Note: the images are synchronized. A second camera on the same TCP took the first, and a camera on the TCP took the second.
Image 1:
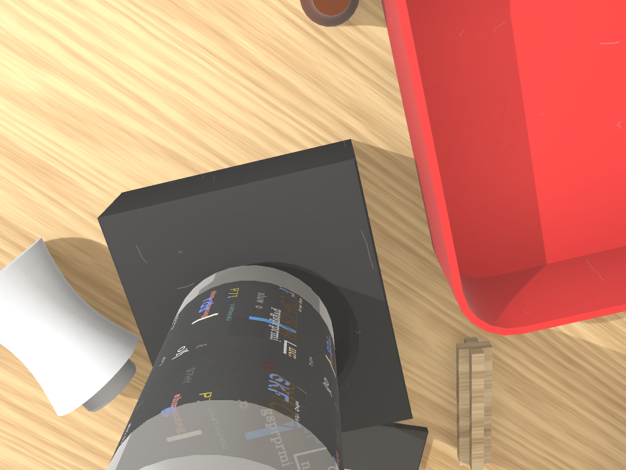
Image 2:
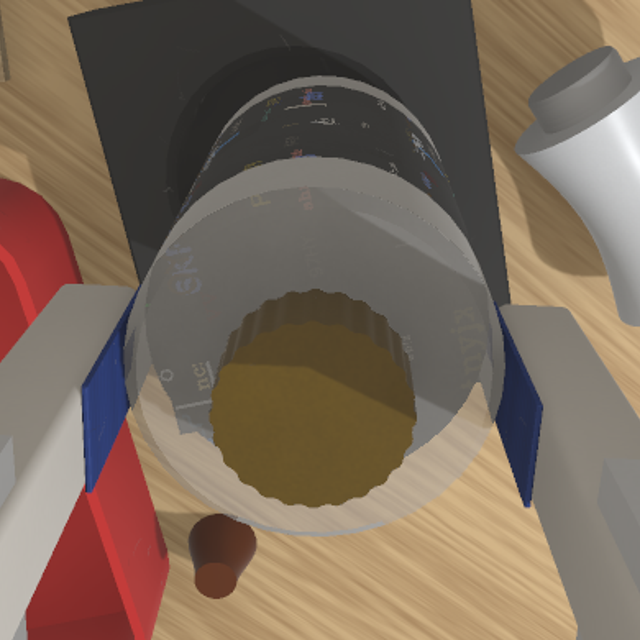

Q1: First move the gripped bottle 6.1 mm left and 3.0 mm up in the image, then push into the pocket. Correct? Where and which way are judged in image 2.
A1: Not yet. Tilt the gripped bottle's rear end 2 degrees up in the image, pivoting on its leading end. Then make that move, and guide it straight in.
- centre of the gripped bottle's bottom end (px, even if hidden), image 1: (254, 337)
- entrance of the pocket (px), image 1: (273, 340)
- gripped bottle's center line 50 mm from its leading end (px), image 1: (238, 425)
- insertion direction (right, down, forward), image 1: [0.00, -0.35, 0.94]
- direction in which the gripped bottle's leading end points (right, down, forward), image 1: [-0.01, -0.31, 0.95]
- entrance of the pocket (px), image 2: (298, 182)
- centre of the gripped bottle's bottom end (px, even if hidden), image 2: (325, 198)
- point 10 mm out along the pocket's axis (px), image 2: (296, 192)
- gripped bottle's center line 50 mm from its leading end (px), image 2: (321, 268)
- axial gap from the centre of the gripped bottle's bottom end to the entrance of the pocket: 2.2 mm
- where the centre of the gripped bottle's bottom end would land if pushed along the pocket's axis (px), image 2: (325, 195)
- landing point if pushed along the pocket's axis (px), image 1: (254, 334)
